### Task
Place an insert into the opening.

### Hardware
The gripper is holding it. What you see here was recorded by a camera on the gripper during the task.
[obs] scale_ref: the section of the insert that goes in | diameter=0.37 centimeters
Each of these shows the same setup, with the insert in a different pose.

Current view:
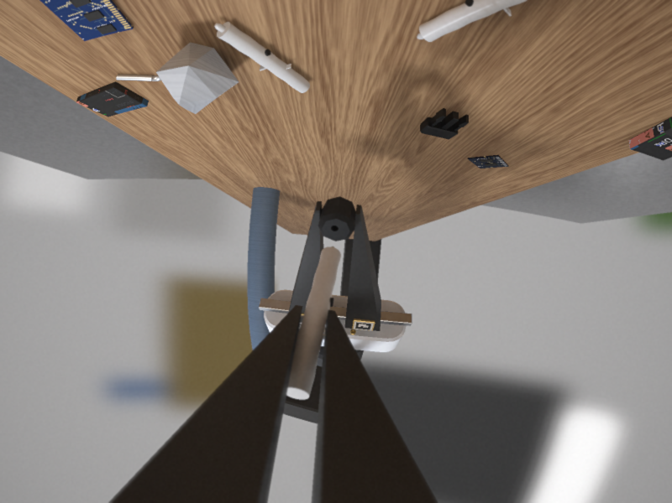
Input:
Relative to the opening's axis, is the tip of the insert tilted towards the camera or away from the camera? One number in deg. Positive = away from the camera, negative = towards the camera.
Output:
1
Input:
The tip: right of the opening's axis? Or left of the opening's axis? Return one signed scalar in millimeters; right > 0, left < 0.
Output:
0.8
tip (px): (332, 247)
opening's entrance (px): (334, 228)

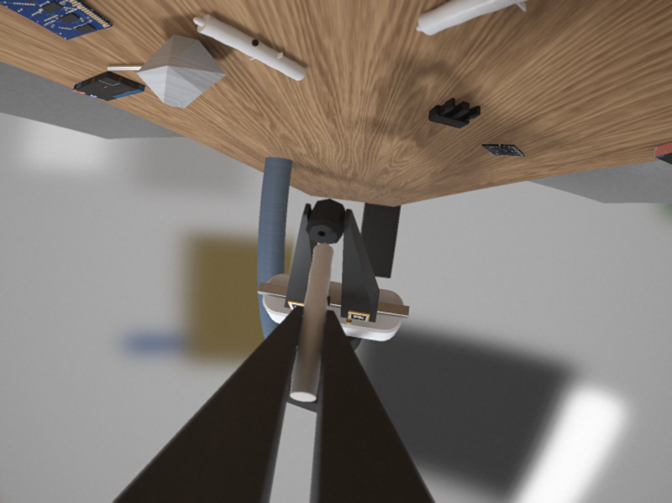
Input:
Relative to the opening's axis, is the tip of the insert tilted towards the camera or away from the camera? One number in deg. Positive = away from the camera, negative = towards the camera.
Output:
7
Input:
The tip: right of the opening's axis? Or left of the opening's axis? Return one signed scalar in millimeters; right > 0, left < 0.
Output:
2.8
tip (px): (324, 243)
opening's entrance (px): (321, 233)

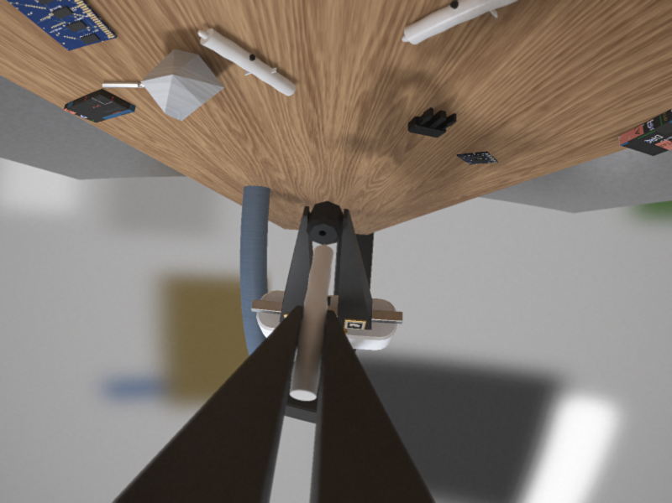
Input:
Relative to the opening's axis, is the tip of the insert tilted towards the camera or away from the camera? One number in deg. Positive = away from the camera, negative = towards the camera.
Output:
2
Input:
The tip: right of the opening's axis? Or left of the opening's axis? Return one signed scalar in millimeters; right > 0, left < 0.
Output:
2.1
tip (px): (324, 245)
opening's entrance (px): (322, 233)

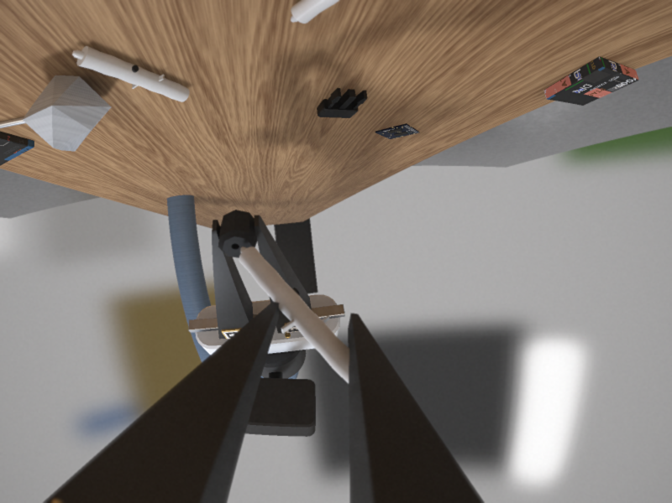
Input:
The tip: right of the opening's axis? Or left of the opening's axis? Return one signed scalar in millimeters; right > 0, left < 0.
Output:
3.4
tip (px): (242, 248)
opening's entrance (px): (235, 246)

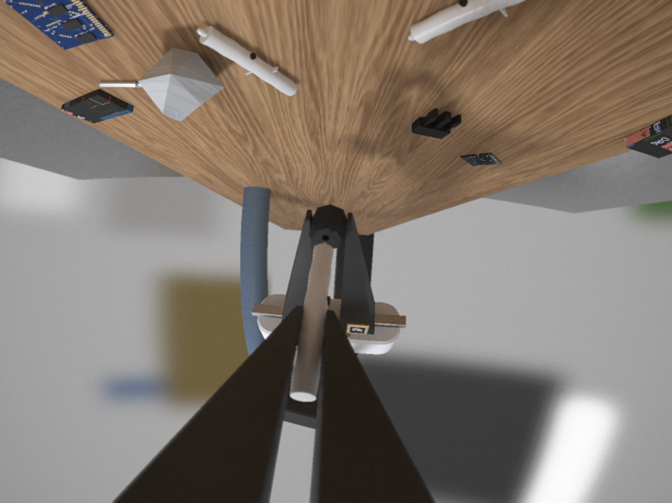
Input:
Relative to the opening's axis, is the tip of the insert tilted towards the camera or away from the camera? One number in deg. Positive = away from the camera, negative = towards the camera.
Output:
0
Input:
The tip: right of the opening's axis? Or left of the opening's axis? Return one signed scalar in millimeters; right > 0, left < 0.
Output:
0.0
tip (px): (324, 243)
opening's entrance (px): (325, 237)

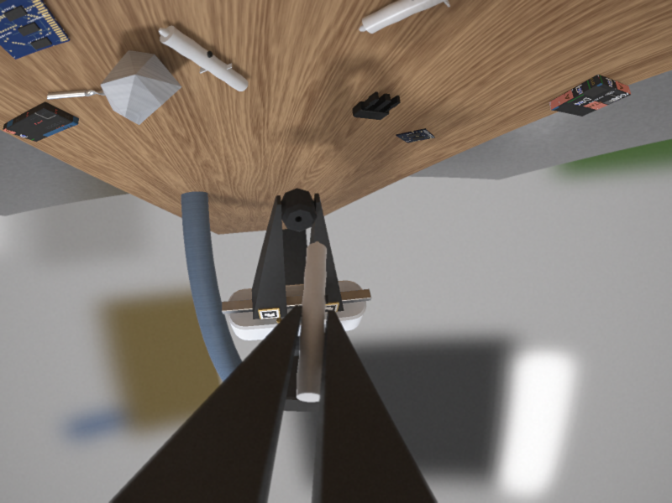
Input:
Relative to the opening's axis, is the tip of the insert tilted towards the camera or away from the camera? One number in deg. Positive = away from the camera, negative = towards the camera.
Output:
1
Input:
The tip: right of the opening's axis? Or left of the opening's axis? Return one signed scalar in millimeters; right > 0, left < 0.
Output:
7.5
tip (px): (317, 242)
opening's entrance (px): (298, 219)

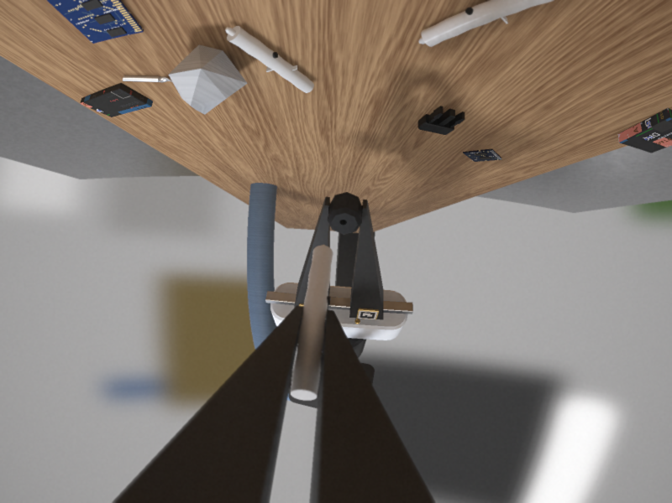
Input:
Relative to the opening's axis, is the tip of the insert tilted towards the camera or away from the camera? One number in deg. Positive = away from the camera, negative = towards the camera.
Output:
2
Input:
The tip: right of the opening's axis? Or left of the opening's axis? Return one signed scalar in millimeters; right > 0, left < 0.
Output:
-8.6
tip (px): (324, 245)
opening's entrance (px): (343, 222)
